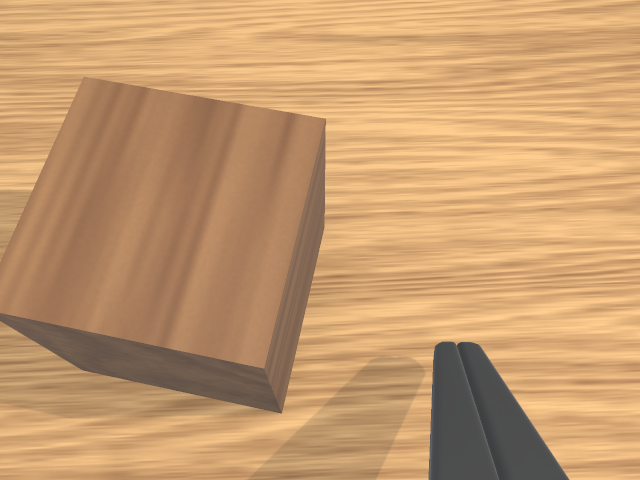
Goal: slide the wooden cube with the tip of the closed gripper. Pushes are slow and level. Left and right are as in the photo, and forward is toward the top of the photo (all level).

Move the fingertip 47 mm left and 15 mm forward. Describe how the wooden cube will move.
It slides along with almost no turn.

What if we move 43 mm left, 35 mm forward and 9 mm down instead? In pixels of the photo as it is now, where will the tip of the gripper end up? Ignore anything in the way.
(271, 224)
